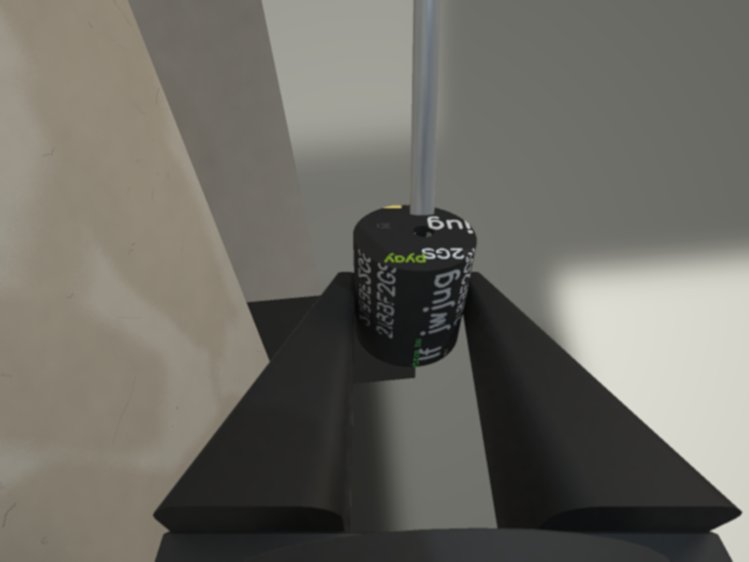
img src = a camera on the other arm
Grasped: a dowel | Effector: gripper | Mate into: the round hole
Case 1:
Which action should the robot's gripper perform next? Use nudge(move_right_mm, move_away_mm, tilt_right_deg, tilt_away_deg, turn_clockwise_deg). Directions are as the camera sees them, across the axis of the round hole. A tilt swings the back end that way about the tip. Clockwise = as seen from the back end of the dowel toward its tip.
nudge(0.7, 18.1, 4, -21, 0)
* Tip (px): (421, 213)
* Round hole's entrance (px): (423, 231)
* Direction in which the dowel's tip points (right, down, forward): [0.02, 0.96, 0.29]
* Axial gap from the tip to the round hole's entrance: 14.9 mm
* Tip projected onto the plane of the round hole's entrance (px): (416, 275)
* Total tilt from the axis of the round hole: 21.7°
